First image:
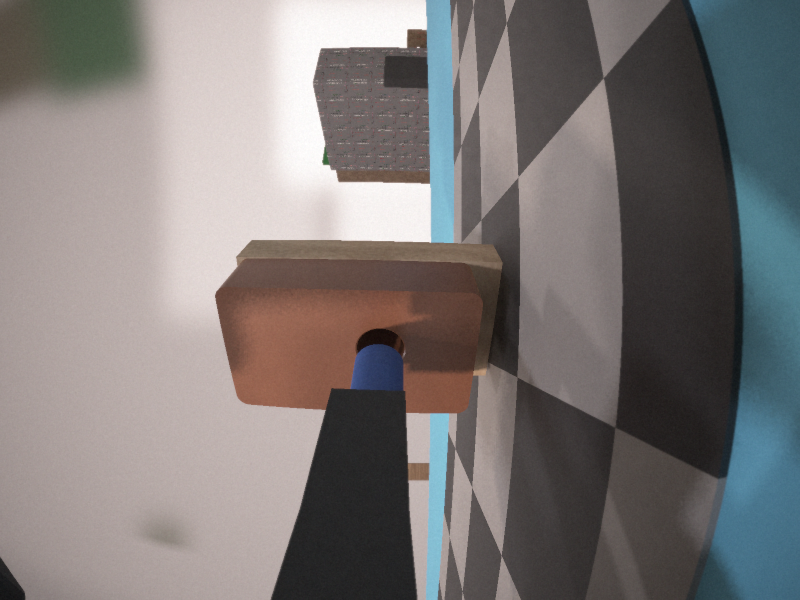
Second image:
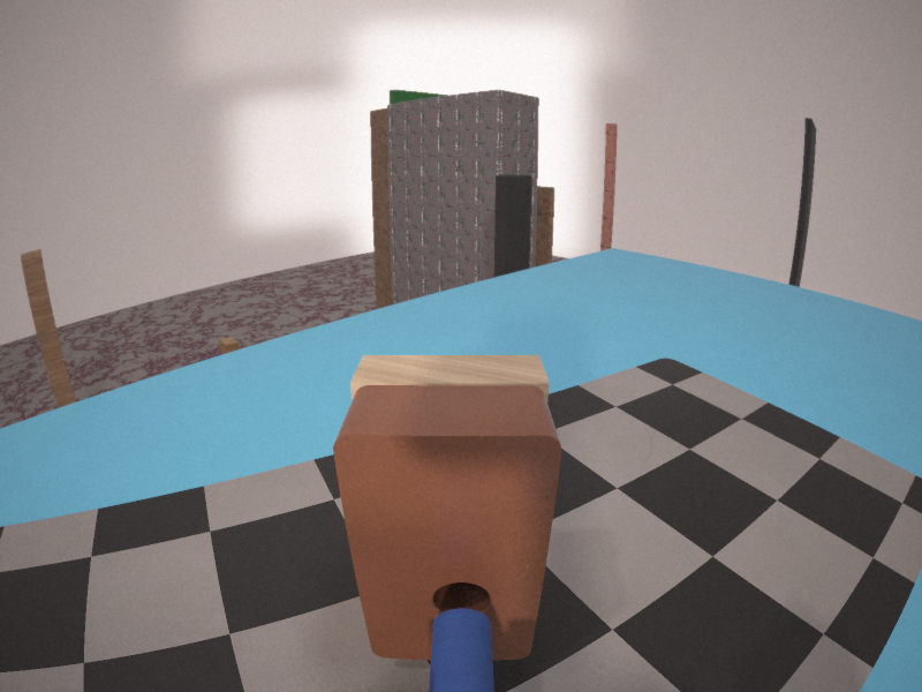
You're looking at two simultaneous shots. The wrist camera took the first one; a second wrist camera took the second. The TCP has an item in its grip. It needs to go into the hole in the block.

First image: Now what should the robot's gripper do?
It's lined up and straight, so slide it straight in.
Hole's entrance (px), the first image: [380, 349]
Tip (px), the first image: [379, 364]
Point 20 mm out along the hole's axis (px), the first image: [376, 393]
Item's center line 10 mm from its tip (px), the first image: [377, 387]
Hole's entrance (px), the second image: [461, 601]
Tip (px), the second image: [462, 625]
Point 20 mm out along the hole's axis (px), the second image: [461, 669]
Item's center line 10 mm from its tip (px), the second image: [461, 660]
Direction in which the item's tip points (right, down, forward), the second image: [0.01, -0.37, 0.93]
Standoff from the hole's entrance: 8 mm
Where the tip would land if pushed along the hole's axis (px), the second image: [462, 601]
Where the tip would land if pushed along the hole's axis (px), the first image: [380, 349]
